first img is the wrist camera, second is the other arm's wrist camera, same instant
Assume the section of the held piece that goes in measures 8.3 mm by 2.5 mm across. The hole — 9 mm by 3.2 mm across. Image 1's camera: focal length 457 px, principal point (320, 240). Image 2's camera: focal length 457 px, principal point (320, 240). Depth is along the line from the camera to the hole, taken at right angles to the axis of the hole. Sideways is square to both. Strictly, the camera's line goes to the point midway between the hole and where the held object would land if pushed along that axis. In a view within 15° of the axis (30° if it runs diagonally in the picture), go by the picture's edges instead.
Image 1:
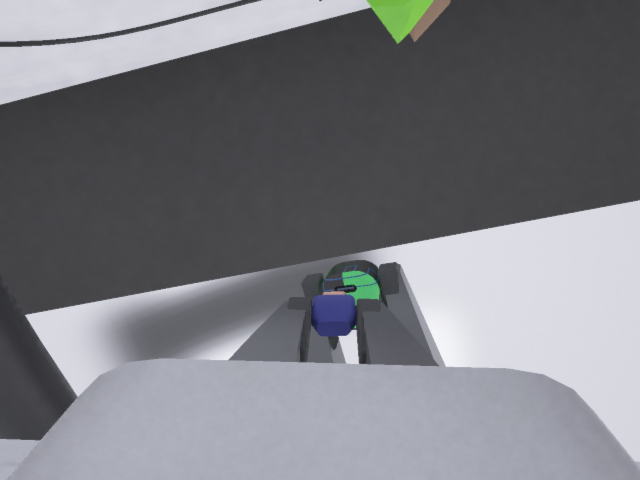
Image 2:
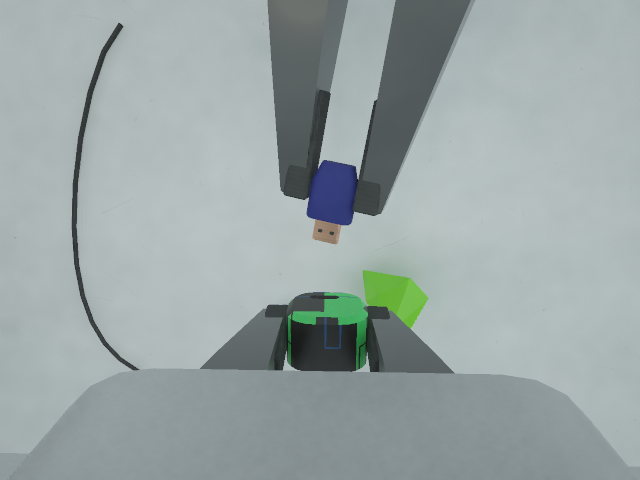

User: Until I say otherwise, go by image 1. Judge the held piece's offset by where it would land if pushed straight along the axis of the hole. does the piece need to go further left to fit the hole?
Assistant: no
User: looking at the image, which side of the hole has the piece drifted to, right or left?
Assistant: left
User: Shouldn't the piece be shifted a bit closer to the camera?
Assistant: No
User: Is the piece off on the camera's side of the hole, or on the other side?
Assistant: the camera's side
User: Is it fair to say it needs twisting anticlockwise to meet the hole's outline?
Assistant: Yes
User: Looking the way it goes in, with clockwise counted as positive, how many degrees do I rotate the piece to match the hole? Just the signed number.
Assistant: -10.7
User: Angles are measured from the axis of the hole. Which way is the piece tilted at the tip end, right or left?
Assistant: Left
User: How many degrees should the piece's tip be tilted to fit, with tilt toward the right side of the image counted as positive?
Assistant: 10.4°
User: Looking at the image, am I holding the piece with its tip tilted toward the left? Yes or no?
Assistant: Yes
